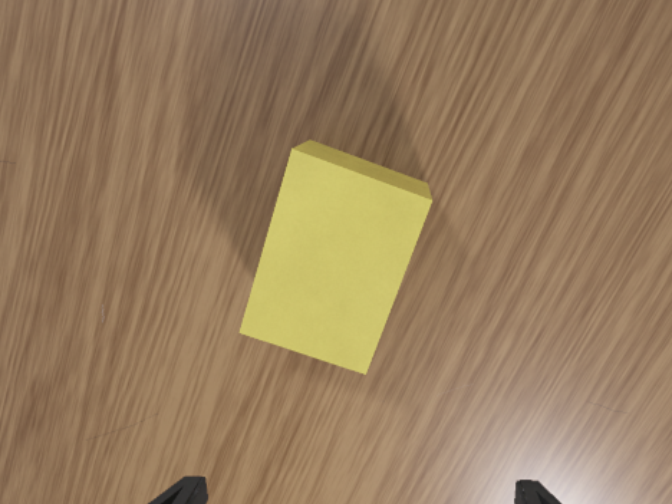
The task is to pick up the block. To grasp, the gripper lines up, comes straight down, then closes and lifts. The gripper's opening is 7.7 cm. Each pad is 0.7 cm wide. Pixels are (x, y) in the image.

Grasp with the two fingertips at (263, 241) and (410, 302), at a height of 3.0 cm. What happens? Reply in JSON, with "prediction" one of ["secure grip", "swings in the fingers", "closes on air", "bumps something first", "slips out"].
{"prediction": "secure grip"}
